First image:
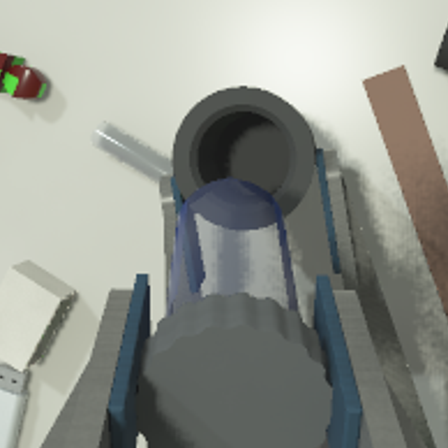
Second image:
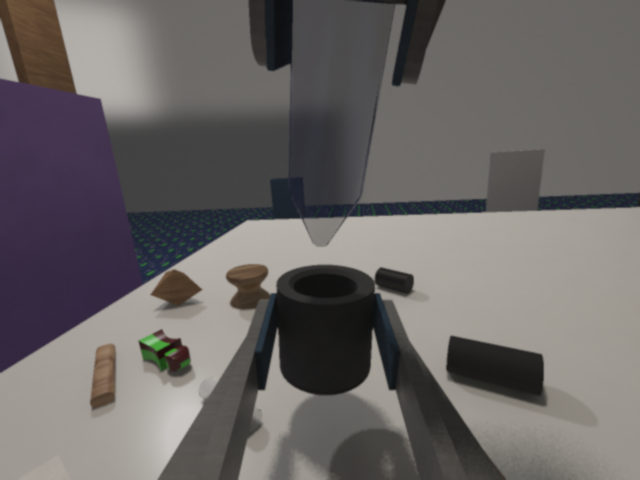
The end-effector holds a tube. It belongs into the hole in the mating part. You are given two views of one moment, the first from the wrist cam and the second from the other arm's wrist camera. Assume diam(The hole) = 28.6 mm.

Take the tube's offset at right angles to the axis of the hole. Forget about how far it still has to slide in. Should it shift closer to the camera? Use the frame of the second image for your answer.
No
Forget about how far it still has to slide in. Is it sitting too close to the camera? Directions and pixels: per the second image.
Yes
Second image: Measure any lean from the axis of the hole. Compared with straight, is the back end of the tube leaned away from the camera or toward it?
Toward the camera
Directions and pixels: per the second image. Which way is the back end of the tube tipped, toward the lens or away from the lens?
Toward the lens
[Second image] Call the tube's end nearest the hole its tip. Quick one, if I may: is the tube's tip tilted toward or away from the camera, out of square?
Away
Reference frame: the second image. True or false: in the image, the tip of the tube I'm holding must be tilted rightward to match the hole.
True
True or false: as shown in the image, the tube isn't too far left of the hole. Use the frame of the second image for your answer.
False
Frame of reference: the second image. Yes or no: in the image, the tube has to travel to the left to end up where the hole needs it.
No
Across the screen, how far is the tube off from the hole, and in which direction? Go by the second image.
2 mm to the left
